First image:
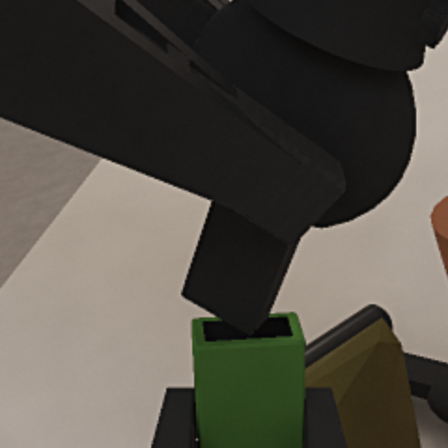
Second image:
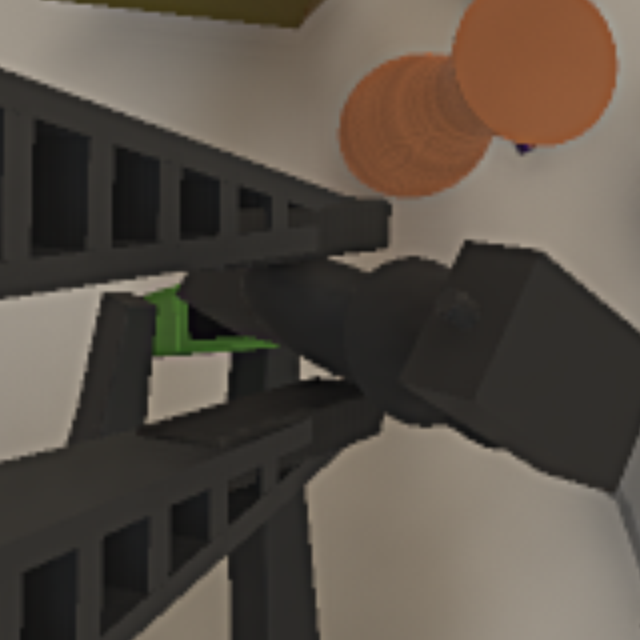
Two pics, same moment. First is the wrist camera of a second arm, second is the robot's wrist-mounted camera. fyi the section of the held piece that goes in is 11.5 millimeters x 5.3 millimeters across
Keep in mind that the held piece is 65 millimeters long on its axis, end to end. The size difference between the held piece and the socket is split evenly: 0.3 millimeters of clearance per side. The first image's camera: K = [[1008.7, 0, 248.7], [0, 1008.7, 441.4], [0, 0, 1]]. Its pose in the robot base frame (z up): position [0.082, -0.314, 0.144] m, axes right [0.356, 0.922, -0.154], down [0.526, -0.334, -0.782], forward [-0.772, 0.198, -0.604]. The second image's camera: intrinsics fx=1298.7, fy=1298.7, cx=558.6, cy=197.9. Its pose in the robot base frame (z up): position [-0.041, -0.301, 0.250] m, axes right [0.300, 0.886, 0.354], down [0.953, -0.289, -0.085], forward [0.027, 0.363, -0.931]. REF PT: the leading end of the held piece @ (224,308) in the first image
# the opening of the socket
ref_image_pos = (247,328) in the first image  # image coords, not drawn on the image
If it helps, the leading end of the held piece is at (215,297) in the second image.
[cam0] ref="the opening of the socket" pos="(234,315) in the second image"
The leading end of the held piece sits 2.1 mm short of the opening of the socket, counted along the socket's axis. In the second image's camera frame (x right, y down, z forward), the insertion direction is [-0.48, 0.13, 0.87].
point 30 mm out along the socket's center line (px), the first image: (242,110)
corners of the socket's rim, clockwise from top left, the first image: (202,321), (287,316), (293,336), (205,341)
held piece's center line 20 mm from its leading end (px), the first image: (269,186)
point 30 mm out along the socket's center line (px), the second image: (303,302)
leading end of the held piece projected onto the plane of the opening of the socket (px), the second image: (211,298)
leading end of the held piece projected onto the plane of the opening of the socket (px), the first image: (224,321)

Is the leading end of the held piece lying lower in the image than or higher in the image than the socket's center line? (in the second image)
higher

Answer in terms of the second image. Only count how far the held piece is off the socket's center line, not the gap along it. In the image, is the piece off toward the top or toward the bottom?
Top

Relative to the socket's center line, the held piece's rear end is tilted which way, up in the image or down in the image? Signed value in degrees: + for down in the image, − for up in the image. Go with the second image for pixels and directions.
+10

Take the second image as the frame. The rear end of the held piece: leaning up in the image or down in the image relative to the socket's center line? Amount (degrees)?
10° down

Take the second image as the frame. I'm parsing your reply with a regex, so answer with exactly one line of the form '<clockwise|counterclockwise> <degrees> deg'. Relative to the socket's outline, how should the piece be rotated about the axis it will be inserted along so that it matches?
counterclockwise 31 deg

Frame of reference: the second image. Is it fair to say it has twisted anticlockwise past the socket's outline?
No

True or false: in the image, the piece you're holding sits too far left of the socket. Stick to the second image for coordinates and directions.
True

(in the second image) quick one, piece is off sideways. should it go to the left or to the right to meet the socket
to the right

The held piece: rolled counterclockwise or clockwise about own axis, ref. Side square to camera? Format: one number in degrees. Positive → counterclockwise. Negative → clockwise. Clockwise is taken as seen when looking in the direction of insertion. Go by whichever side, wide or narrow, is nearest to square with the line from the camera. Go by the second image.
-16

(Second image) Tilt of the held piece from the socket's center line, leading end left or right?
left

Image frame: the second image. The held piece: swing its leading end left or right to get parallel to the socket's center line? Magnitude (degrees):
18° right

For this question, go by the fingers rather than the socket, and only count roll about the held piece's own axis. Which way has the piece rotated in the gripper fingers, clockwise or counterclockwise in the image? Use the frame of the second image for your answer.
Clockwise

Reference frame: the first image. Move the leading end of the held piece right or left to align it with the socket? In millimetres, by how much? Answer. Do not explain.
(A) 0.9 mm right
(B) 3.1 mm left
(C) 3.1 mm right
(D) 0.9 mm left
C
